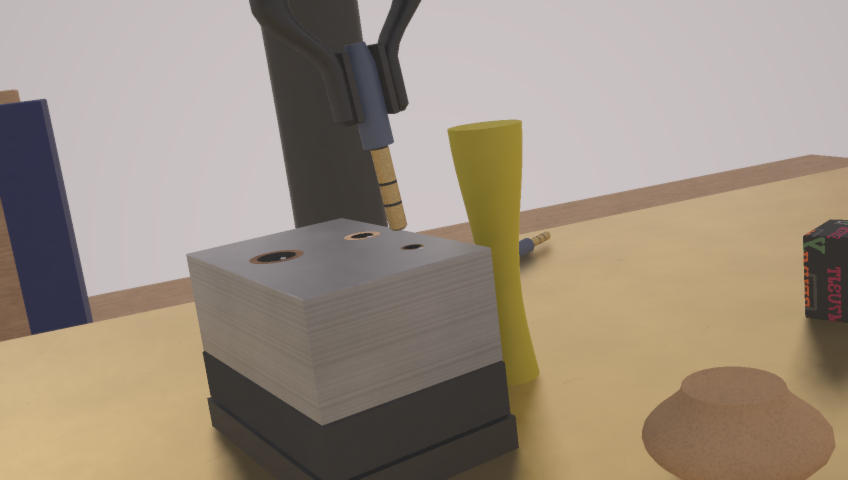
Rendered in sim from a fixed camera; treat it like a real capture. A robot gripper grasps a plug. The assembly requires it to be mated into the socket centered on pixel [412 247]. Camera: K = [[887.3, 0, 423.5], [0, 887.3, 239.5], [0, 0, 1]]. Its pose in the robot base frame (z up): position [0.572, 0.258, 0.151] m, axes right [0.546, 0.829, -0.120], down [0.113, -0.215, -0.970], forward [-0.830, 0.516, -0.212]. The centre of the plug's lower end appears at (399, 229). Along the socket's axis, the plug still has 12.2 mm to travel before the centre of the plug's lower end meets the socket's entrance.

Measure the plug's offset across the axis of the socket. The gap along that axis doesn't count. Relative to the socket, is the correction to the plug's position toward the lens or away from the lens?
Away from the lens
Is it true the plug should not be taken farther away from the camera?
No
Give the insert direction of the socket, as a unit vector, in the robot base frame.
[0.00, 0.00, -1.00]
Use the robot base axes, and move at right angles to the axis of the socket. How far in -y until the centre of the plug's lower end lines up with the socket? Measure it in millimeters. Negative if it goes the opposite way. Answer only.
-15.3
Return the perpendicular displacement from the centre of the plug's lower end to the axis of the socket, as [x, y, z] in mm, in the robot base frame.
[-18.2, 15.3, 0.0]
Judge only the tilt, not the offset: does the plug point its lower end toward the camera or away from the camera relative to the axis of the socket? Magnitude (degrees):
away, 2°
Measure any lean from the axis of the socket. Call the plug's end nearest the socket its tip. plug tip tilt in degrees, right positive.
6
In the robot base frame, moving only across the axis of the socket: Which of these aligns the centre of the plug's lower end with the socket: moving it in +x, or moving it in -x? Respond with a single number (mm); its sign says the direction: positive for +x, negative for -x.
-18.2
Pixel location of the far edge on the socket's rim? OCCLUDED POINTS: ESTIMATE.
(411, 245)
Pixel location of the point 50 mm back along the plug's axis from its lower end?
(364, 87)
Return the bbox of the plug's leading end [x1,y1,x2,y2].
[392, 227, 405, 231]
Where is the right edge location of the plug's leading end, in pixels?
(405, 227)
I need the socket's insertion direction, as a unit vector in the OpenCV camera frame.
[0.12, 0.97, 0.21]
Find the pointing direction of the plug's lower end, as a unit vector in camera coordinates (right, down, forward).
[0.22, 0.94, 0.25]
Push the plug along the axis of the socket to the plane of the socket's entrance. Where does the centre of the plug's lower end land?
(403, 262)
